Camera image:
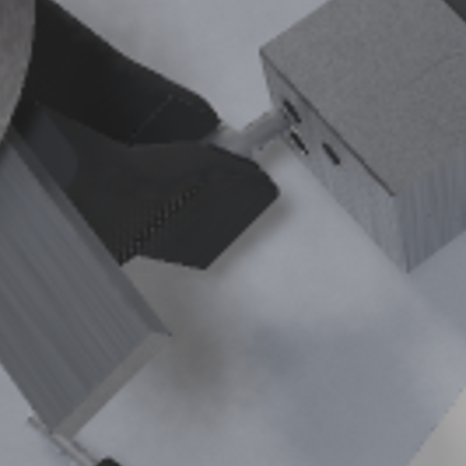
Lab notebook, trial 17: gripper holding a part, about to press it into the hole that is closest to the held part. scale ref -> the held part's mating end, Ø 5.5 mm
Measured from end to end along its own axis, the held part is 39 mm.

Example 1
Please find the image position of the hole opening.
(292, 111)
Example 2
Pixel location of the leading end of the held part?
(283, 117)
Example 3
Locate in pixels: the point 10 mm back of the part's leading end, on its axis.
(243, 145)
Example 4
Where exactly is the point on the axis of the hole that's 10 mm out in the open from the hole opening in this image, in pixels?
(250, 140)
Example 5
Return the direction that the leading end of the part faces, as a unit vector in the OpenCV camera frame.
[0.72, -0.56, 0.41]
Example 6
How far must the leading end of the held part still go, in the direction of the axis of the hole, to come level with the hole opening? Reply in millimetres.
2.1 mm
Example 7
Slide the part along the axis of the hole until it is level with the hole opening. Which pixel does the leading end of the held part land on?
(292, 111)
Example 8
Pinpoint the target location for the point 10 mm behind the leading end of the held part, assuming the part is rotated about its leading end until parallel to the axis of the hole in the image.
(241, 146)
